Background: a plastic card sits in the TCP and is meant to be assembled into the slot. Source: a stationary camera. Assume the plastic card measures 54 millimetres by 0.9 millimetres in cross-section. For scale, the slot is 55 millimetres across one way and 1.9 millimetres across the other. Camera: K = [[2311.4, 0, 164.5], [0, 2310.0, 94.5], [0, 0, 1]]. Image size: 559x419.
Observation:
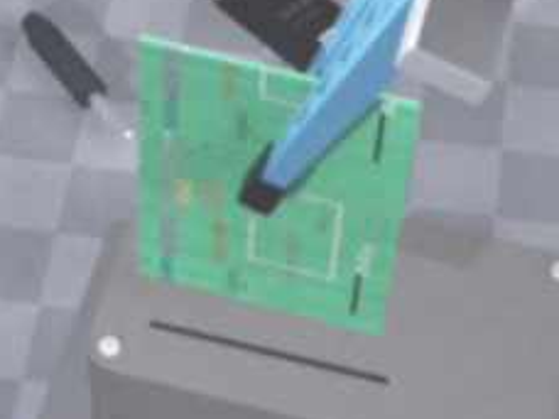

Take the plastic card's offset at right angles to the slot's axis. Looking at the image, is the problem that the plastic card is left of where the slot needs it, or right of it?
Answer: It's left of it.
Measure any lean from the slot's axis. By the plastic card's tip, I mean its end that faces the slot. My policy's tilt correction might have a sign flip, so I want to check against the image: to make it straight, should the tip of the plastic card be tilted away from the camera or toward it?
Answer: The tip should be tilted toward the camera.
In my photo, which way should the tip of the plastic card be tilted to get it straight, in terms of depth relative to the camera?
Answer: Toward the camera
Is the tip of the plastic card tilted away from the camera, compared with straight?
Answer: Yes
